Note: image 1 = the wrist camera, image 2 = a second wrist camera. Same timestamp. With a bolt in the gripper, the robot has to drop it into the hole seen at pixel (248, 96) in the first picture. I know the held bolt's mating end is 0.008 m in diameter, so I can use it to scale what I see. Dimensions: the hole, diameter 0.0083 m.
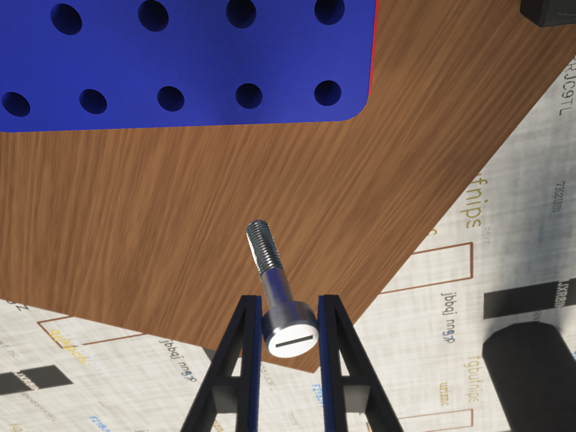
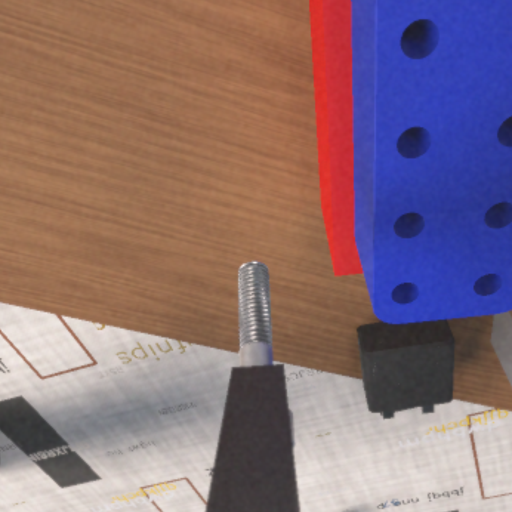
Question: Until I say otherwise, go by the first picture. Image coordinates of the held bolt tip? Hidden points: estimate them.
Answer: [257, 228]
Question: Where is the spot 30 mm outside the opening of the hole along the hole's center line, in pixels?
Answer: [241, 145]
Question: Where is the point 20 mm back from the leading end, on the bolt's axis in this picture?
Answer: [270, 269]
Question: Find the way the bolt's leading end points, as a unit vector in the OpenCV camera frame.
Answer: [-0.26, -0.61, 0.75]
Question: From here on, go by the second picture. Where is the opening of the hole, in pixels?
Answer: [409, 225]
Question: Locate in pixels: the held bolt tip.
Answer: [253, 270]
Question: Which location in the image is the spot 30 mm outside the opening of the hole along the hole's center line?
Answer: [438, 298]
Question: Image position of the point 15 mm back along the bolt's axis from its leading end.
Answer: [255, 319]
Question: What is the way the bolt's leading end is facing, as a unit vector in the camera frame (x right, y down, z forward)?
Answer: [-0.03, -0.81, 0.58]
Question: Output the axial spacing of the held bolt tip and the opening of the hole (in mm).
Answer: 12.4
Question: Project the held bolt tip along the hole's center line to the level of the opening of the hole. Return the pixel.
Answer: [253, 242]
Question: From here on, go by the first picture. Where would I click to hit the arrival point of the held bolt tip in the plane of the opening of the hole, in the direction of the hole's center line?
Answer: [258, 206]
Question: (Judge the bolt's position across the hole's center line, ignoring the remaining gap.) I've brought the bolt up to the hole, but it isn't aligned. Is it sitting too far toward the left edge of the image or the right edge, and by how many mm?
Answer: The right edge, 6.9 mm
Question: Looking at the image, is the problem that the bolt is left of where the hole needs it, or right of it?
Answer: It's right of it.
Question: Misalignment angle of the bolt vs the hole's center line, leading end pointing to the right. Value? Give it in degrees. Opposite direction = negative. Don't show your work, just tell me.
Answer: -15
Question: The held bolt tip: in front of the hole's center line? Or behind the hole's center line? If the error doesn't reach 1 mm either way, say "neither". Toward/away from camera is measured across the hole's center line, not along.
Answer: behind
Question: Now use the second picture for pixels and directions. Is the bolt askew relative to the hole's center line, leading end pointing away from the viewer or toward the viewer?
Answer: toward
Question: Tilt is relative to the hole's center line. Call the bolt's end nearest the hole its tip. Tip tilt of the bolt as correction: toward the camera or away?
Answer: As correction, the tip should be tilted 14° away from the camera.
